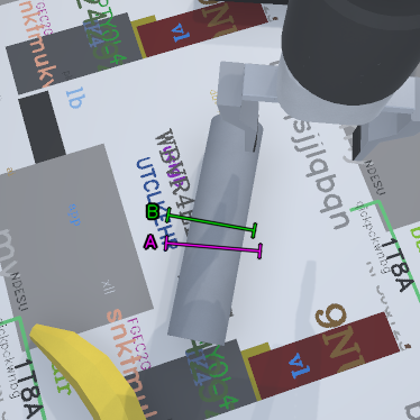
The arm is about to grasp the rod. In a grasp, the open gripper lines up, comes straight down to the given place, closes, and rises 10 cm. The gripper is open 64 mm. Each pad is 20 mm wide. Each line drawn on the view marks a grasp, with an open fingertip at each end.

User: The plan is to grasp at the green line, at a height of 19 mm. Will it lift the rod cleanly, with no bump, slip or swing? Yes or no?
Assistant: Yes
